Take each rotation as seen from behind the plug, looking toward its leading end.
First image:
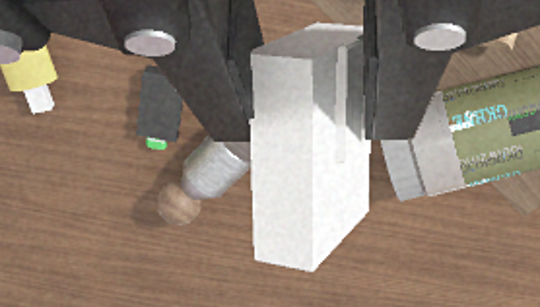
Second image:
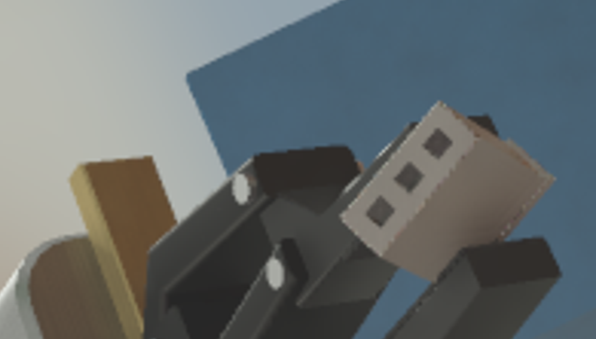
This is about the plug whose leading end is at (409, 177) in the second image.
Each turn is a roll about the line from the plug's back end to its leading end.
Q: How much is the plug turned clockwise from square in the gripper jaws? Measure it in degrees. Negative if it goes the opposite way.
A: 21.4
